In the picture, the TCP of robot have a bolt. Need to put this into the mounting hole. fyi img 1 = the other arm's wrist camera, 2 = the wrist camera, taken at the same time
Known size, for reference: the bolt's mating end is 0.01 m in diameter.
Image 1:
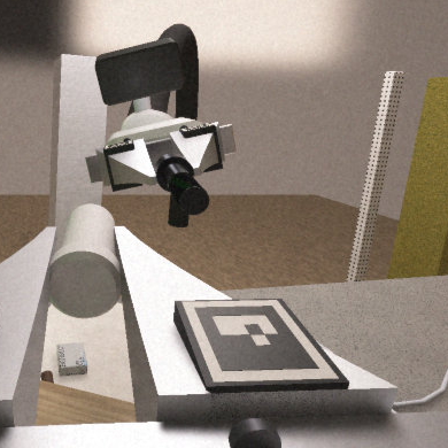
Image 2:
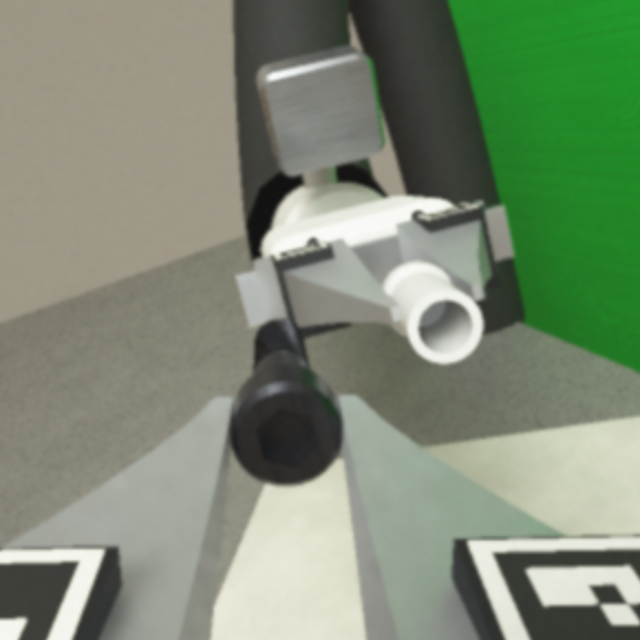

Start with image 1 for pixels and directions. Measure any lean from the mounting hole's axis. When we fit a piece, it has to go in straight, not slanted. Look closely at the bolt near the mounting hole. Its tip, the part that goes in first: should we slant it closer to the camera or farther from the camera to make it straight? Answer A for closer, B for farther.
B
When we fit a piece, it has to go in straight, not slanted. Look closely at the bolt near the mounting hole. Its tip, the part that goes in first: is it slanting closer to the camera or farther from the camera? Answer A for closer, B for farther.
A
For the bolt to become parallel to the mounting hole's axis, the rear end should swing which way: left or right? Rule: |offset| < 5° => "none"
none
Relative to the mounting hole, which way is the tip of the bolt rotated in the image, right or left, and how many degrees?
Right, 2 degrees
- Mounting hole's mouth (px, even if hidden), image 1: (90, 226)
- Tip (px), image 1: (194, 201)
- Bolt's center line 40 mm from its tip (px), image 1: (173, 172)
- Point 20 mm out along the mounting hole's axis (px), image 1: (93, 202)
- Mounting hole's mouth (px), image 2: (445, 326)
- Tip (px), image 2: (279, 341)
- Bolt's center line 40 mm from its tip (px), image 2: (286, 424)
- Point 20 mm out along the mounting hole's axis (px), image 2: (470, 351)
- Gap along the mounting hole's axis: 6 mm
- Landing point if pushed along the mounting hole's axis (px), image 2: (279, 335)
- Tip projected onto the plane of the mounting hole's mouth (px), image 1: (198, 208)
